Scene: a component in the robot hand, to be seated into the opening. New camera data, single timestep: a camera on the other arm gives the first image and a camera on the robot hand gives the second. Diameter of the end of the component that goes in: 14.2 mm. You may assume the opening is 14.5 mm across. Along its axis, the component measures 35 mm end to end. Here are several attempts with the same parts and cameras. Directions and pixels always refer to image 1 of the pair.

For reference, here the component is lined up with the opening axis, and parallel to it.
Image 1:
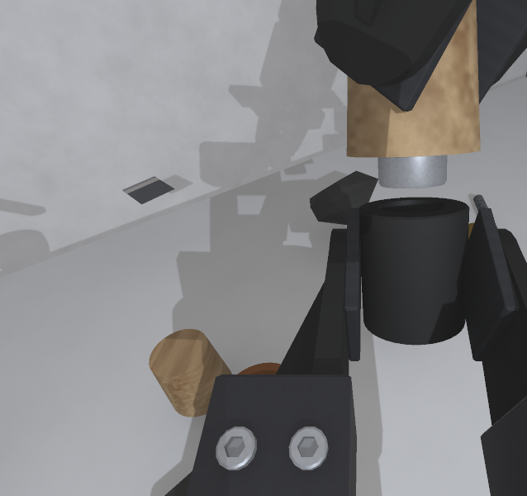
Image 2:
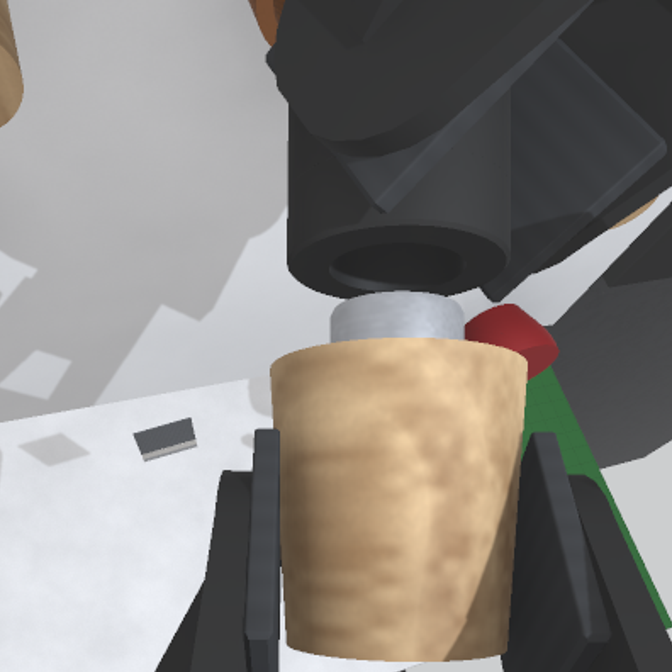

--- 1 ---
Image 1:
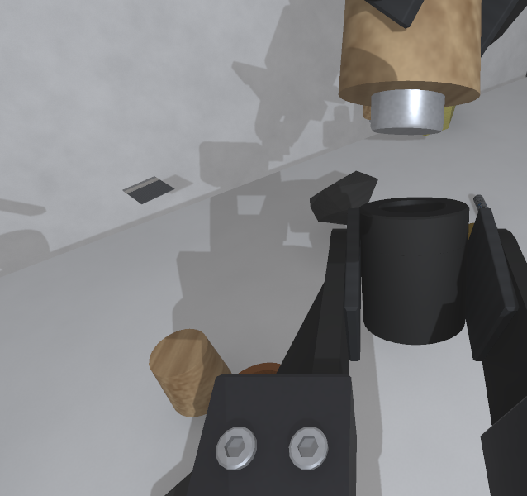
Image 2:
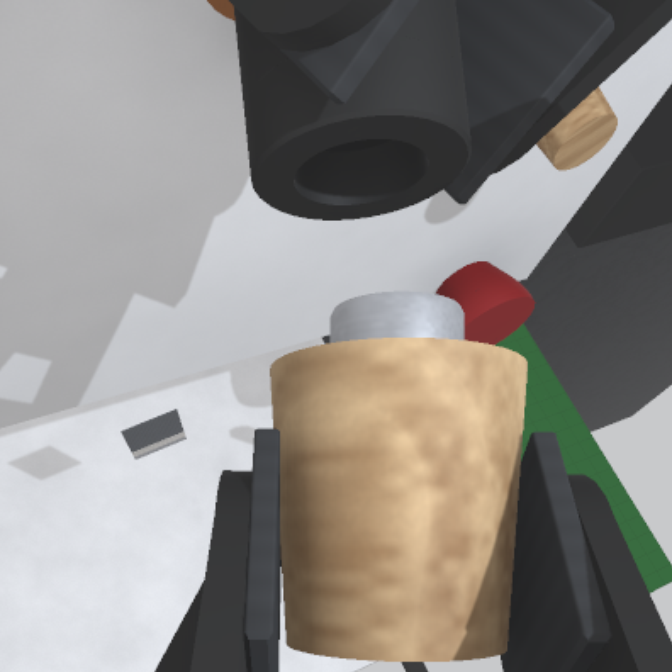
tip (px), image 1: (406, 131)
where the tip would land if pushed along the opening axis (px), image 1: (407, 207)

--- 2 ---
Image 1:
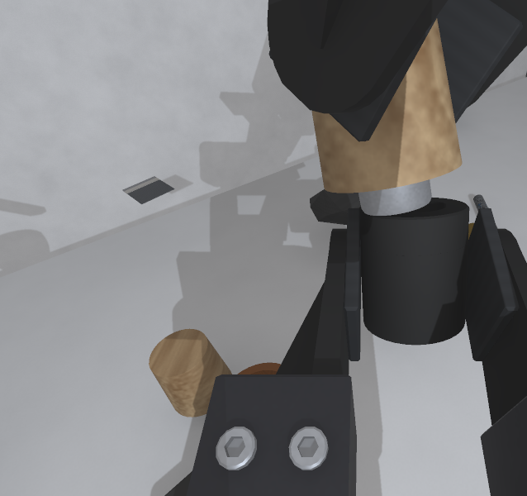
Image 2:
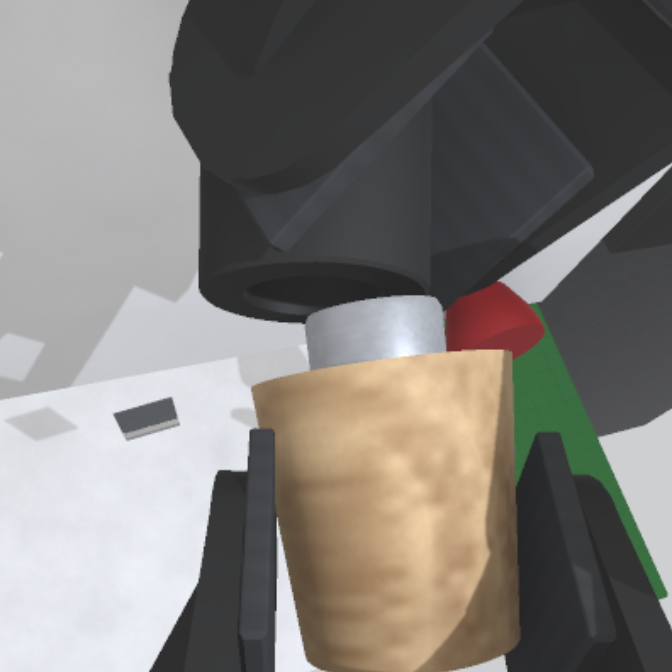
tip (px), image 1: (396, 204)
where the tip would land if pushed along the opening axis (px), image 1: (396, 210)

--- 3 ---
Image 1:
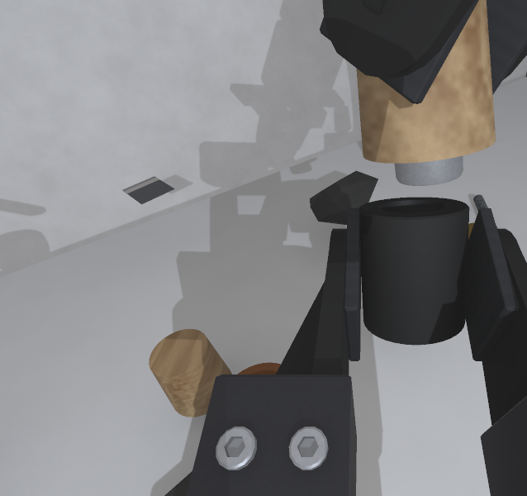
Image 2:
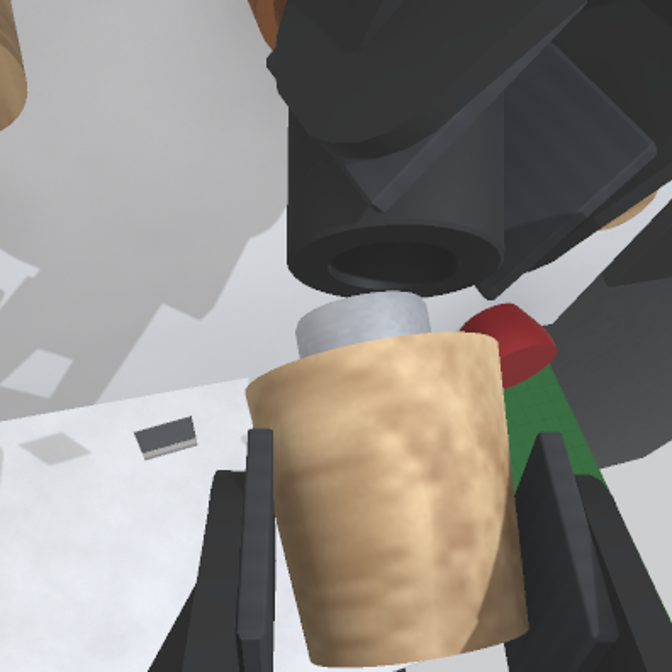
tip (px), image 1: (429, 176)
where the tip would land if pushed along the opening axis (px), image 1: (429, 203)
